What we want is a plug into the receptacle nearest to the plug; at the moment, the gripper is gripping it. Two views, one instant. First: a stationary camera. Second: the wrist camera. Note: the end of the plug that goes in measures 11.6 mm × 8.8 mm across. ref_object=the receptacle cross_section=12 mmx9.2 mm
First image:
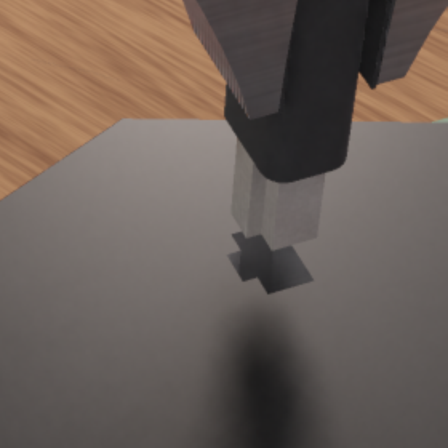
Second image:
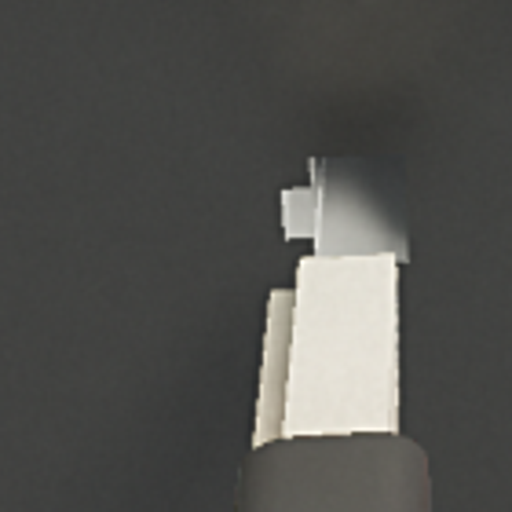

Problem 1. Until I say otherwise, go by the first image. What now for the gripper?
It's lined up and straight, so guide it straight in.
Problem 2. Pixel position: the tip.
(275, 216)
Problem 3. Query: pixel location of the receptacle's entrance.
(272, 257)
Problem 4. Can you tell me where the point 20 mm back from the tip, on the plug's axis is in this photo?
(286, 109)
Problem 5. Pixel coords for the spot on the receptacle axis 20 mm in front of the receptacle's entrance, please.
(283, 155)
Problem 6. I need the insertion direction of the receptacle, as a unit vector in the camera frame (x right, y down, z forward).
[0.06, 0.71, 0.70]
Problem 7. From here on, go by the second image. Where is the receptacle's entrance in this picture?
(360, 210)
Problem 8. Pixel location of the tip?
(351, 307)
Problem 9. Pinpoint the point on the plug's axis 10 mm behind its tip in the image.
(342, 436)
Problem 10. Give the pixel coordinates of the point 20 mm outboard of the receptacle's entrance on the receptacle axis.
(344, 457)
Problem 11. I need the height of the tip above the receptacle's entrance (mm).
8.5
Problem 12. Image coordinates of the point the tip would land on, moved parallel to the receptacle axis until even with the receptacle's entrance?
(357, 211)
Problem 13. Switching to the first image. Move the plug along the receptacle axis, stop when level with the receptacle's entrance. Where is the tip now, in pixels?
(271, 257)
